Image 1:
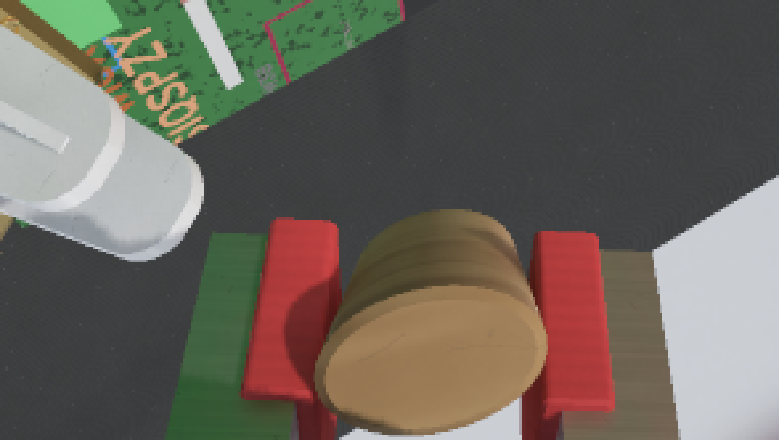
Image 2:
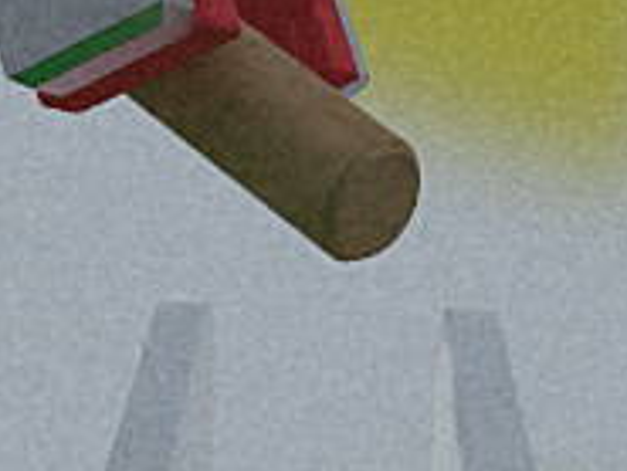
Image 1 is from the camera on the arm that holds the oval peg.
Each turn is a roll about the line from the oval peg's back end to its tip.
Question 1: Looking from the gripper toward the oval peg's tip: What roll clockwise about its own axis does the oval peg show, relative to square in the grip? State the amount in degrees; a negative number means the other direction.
-16
